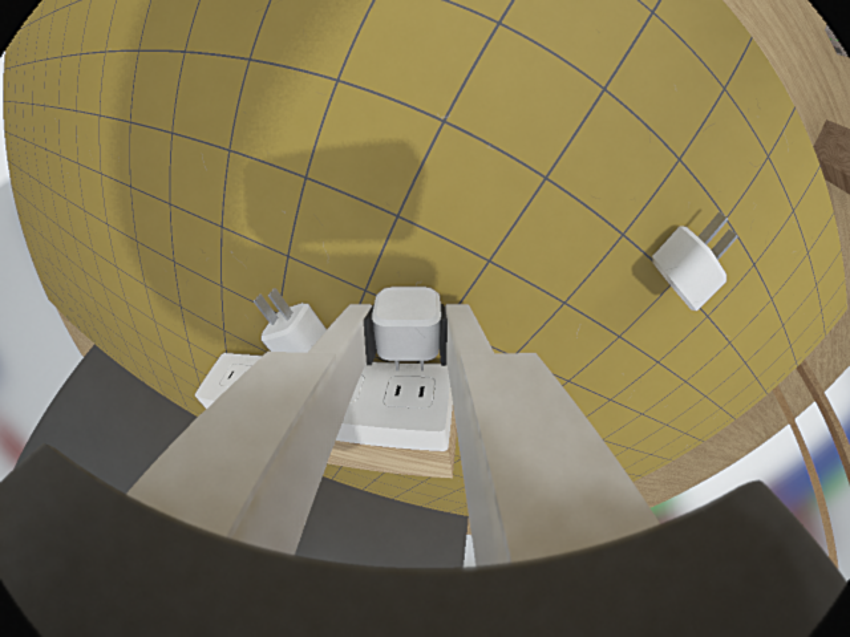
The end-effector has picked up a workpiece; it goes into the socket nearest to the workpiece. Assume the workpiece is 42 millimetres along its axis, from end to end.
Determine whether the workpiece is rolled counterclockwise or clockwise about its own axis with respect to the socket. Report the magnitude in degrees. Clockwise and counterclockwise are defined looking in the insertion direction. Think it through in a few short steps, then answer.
Across its tip, its midline runs from (396, 366) to (423, 366)
Matched to the socket, that would run from (396, 365) to (423, 368)
So it's rolled about 8° counterclockwise
Answer: Counterclockwise, 8°
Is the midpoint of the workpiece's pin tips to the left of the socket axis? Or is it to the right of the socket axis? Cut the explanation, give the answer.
Right
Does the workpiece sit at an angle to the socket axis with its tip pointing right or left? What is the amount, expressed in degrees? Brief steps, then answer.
Tip at (410, 366)
30 mm back along its center line: (407, 323)
If it were straight, that would be at (400, 323)
The difference has a component of 7.5 px right
At about 2.2 px/mm, that's 7.5 / 2.2 = 3.4 mm
Its tail end leans asin(3.4 / 30) = 7° that way, so its tip points left
Answer: Left, 7°
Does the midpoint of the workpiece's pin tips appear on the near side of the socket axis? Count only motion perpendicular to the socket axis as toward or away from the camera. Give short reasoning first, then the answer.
Tip at (410, 366), socket at (409, 391)
Gap along the axis ≈ 8.9 mm
Pushed straight in, it lands at (412, 377)
Its miss has a component of 12.5 px to the far side
Scale that way ≈ 1.44 px/mm
Offset = 12.5 / 1.44 = 8.7 mm
Answer: No
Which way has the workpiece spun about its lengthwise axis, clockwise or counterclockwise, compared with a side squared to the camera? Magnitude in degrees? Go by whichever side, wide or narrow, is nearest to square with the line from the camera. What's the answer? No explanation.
Clockwise, 4°
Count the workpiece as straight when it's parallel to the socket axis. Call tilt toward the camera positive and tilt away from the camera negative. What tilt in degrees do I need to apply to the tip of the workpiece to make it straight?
+3°
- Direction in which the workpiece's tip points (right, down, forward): [0.00, 0.76, 0.65]
